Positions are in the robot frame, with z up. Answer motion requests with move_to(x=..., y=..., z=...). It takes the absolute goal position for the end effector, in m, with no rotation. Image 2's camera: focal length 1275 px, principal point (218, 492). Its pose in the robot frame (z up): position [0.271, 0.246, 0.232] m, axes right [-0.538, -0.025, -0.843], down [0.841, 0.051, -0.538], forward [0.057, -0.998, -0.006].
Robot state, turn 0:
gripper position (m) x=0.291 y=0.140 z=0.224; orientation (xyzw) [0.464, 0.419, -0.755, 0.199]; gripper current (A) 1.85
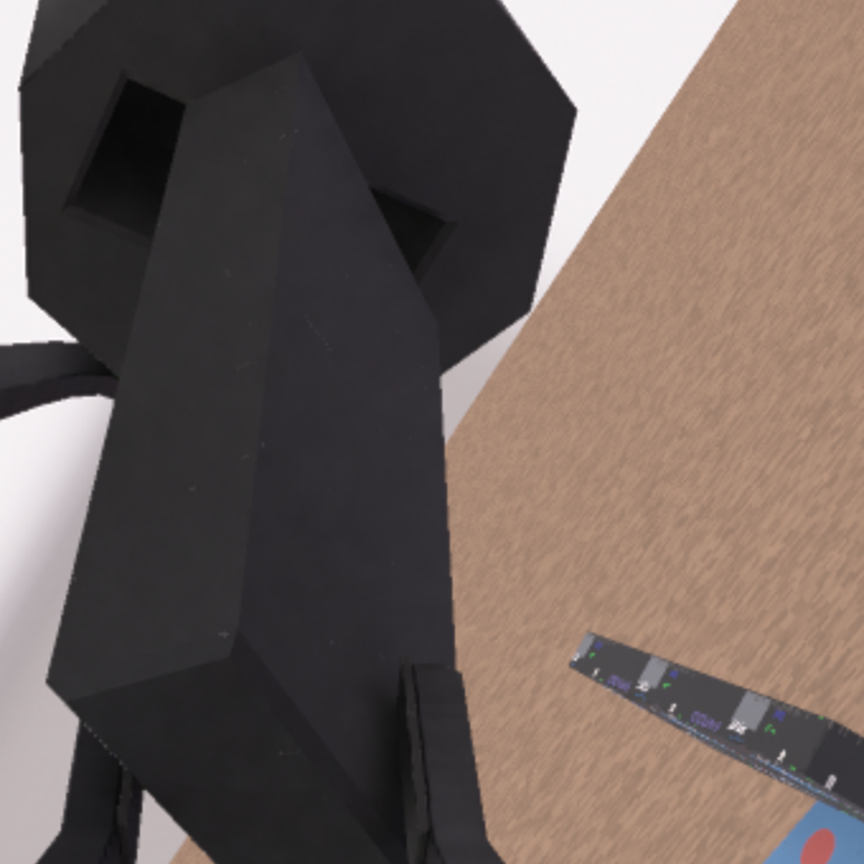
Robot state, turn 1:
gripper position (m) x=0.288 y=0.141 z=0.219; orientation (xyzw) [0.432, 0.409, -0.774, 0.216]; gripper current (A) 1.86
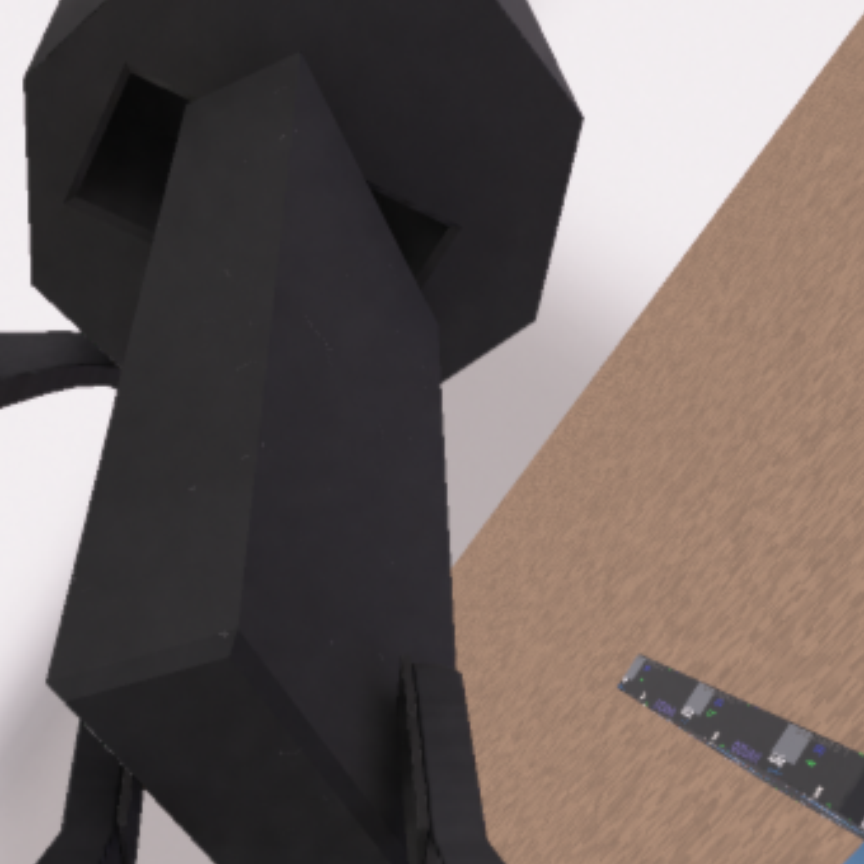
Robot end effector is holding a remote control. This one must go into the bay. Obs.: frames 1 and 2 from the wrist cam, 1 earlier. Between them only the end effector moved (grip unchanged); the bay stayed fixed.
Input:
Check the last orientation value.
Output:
[0.432, 0.409, -0.774, 0.216]

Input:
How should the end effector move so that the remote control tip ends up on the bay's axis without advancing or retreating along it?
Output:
move_to(x=0.292, y=0.140, z=0.225)

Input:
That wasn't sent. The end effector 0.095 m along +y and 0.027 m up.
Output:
move_to(x=0.288, y=0.236, z=0.246)

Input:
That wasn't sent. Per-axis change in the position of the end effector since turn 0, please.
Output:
x=-0.003 y=0.001 z=-0.005
